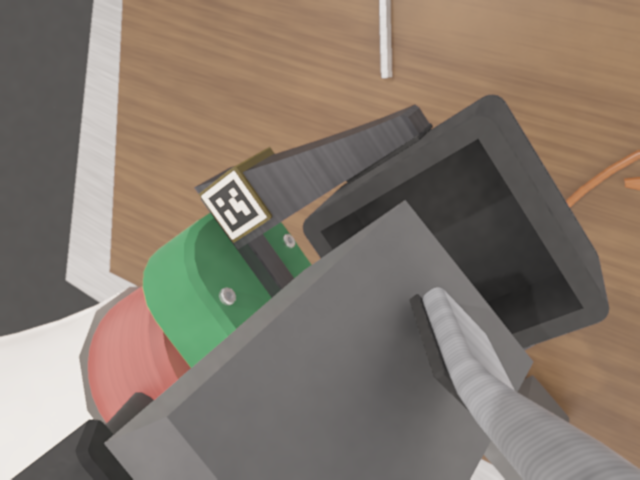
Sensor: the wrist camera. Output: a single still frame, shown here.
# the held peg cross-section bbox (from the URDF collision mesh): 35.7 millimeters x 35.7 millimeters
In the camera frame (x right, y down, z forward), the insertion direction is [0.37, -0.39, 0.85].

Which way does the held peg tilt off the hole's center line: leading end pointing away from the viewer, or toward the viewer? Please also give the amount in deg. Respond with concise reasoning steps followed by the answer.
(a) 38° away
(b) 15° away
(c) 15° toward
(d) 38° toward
Leading end at [404, 310]
30 mm back along its center line: [313, 416]
If it were straight, that would be at [359, 409]
The difference has a component of 35.3 px away from the viewer
At about 4.65 px/mm, that's 35.3 / 4.65 = 7.6 mm
Its back end leans asin(7.6 / 30) = 15° that way, so its leading end points toward the viewer
So: c

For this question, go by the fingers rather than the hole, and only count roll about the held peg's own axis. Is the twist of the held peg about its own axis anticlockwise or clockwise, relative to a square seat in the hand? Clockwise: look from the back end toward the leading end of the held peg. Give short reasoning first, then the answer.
Across its leading end, its midline runs from [348, 239] to [459, 379]
Square in the fingers, that would run from [346, 241] to [462, 379]
So it's rolled about 2° clockwise
So: clockwise

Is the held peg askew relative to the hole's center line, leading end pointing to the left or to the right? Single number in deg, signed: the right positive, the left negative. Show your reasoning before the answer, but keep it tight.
Leading end at [404, 310]
30 mm back along its center line: [313, 416]
If it were straight, that would be at [359, 409]
The difference has a component of 42.0 px to the left
At about 6.46 px/mm, that's 42.0 / 6.46 = 6.5 mm
Its back end leans asin(6.5 / 30) = 13° that way, so its leading end points to the right
So: 13

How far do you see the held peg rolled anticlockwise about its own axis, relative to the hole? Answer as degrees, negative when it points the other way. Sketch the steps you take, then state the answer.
Across its leading end, its midline runs from [348, 239] to [459, 379]
Matched to the hole, that would run from [354, 235] to [451, 381]
So it's rolled about 7° anticlockwise
So: 7

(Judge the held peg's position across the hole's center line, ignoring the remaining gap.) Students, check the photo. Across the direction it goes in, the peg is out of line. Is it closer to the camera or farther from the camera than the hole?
Farther

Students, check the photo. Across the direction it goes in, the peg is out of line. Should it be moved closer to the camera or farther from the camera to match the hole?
Closer

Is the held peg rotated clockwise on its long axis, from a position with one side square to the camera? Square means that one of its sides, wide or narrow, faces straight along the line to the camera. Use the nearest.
yes

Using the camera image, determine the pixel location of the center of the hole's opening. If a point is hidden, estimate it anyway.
[442, 267]

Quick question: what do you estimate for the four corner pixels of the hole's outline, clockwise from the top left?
[320, 231], [478, 138], [583, 308], [414, 369]

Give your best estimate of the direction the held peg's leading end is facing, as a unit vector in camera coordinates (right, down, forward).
[0.60, -0.50, 0.63]

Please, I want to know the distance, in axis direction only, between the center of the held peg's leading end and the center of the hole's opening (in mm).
14.9

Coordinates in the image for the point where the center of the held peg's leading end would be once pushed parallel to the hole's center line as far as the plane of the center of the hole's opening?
[419, 276]
